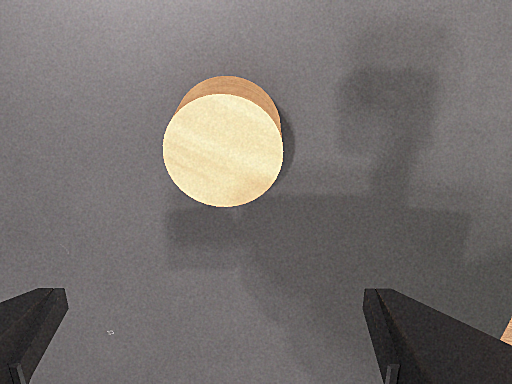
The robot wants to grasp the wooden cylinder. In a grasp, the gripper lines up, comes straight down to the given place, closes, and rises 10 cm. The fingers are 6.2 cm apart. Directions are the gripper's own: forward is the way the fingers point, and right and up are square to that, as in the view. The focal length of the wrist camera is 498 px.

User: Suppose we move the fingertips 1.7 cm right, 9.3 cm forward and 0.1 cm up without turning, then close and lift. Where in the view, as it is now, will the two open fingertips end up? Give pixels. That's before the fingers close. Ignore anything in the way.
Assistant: (200, 140) and (364, 140)

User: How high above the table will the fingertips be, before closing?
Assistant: 1.2 cm

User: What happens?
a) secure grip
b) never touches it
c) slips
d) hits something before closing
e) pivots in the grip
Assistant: d

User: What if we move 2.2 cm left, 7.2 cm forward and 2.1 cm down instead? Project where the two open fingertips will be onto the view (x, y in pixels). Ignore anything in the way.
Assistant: (87, 219) and (259, 219)
